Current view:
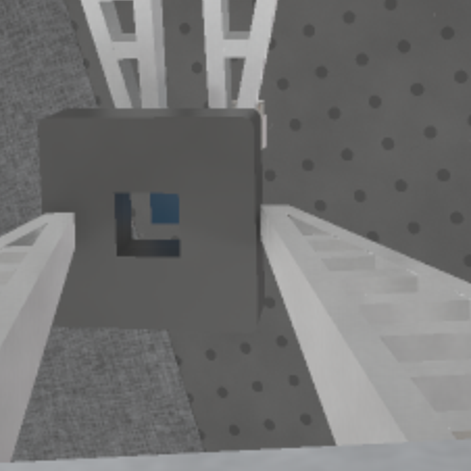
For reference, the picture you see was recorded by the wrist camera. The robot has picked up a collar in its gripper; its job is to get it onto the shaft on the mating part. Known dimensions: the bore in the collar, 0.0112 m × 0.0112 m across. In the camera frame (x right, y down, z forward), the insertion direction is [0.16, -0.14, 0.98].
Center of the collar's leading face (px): (161, 209)
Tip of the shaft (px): (176, 198)
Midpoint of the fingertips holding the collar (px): (168, 225)
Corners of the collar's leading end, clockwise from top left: (57, 108), (261, 107), (265, 311), (67, 305)
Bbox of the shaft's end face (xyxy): [149, 172, 203, 224]
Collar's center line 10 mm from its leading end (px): (148, 223)
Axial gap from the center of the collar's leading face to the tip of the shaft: 0.5 cm
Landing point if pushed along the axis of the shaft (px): (166, 203)
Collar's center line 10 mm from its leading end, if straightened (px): (148, 223)
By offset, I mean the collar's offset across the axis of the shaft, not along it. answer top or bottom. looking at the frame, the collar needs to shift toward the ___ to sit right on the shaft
top
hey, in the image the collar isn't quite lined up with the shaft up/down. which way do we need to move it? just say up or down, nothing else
up
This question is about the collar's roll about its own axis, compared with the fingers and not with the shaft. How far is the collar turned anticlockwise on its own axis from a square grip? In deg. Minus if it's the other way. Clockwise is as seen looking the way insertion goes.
0
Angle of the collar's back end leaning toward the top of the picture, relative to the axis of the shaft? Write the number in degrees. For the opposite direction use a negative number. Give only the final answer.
0
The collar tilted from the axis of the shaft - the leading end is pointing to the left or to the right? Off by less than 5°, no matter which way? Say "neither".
neither
